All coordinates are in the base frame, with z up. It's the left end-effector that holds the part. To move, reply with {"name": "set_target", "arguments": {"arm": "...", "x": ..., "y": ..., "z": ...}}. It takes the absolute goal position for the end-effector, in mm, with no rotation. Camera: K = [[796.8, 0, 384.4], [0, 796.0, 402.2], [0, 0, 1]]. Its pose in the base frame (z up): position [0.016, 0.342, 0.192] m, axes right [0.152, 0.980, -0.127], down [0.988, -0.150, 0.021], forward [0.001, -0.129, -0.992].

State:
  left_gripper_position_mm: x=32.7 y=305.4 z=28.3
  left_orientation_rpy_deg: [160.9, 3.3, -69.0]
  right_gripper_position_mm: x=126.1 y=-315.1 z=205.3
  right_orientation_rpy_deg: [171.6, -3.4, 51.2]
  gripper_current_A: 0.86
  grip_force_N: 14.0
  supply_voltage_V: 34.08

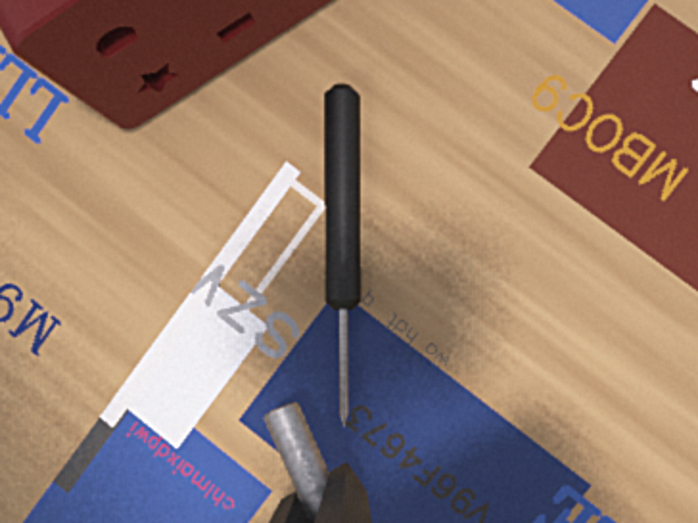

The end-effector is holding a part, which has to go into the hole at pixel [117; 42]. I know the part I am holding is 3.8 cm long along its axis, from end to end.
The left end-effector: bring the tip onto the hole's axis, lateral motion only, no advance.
{"name": "set_target", "arguments": {"arm": "left", "x": 29.6, "y": 313.4, "z": 31.5}}
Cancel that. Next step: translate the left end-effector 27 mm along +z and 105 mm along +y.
{"name": "set_target", "arguments": {"arm": "left", "x": 32.7, "y": 410.4, "z": 55.3}}
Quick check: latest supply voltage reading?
34.08 V
